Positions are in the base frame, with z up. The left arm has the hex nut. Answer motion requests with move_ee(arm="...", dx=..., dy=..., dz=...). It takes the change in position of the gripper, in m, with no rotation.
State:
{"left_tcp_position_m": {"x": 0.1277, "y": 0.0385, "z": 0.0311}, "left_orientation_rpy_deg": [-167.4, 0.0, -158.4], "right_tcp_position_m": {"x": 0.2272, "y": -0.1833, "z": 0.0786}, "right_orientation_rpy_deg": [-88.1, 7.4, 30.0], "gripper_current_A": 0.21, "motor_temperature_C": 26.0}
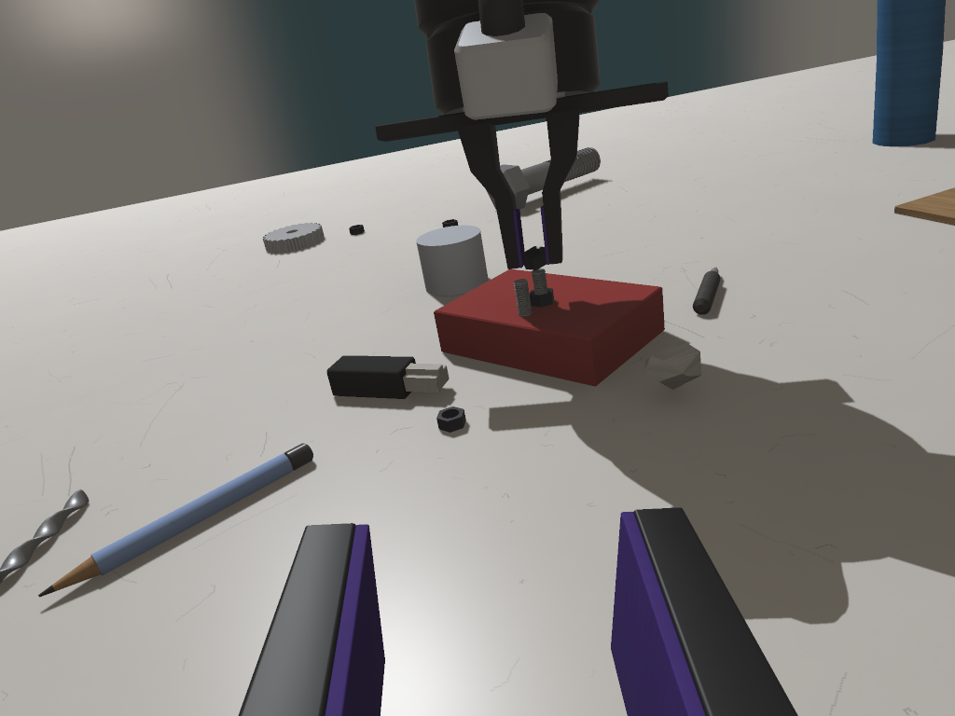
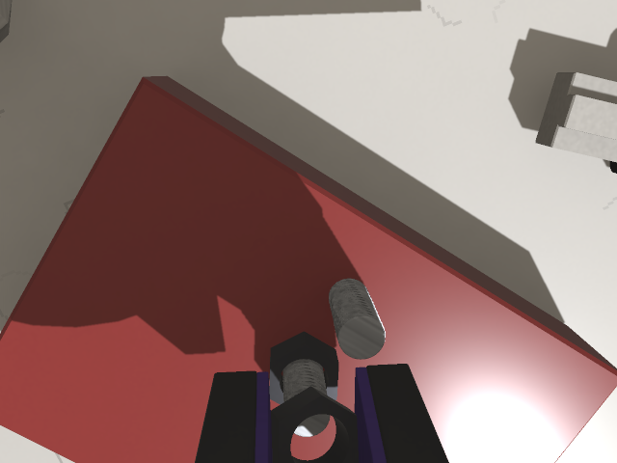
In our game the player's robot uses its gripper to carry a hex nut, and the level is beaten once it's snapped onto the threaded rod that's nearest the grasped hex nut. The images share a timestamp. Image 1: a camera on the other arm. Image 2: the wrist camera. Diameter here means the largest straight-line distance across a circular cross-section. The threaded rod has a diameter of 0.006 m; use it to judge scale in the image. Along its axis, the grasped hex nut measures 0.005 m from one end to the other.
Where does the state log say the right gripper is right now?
{"x": 0.2272, "y": -0.1833, "z": 0.0786}
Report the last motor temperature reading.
26.0 C
